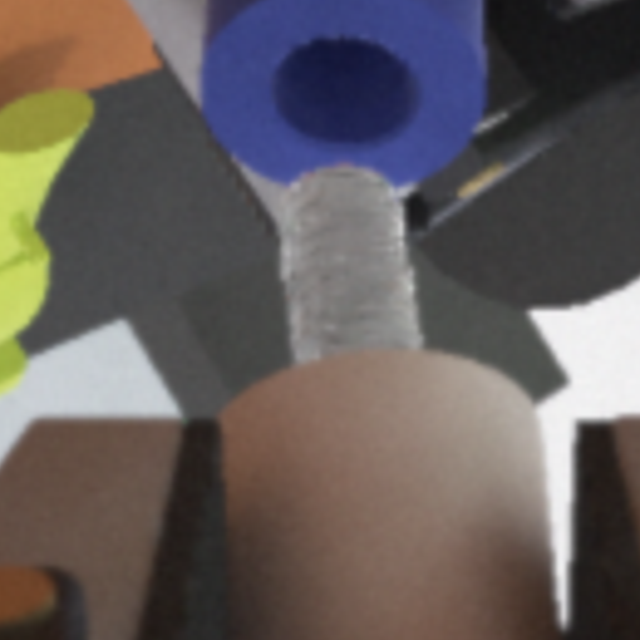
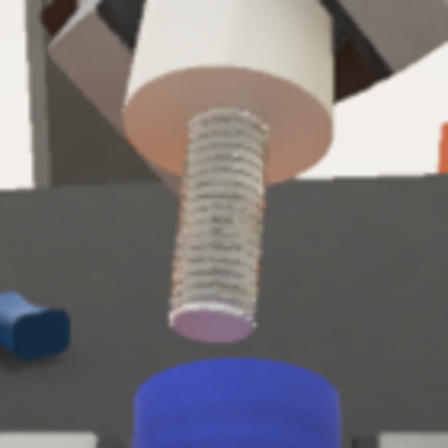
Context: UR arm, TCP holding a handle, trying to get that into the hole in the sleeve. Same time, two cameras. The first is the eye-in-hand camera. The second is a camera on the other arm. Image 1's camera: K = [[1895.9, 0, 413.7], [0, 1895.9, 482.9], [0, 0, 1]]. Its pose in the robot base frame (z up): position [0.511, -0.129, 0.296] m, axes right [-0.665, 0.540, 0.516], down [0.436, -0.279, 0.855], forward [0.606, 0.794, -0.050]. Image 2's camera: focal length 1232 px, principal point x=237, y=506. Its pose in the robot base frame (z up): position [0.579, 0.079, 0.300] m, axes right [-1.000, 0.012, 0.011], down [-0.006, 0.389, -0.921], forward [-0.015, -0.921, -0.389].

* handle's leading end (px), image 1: x=338, y=206
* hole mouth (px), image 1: x=342, y=95
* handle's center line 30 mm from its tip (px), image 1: x=389, y=604
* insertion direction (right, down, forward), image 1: [-0.01, -0.82, 0.58]
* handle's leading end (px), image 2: x=211, y=326
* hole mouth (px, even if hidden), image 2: x=237, y=404
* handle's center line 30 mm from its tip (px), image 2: x=236, y=42
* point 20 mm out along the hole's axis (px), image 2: x=237, y=214
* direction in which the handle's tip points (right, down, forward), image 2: [-0.08, 0.96, -0.27]
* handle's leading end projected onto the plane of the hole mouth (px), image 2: x=210, y=396
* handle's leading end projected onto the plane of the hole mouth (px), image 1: x=339, y=129

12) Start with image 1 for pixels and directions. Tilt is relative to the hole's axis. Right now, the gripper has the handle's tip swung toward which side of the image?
Left

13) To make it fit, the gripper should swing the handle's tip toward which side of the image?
Right

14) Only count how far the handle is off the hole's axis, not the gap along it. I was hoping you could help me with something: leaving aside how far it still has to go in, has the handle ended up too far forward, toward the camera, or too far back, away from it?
back

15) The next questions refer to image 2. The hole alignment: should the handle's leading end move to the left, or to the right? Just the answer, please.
right

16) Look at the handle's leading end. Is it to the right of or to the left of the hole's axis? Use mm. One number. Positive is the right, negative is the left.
-2.4
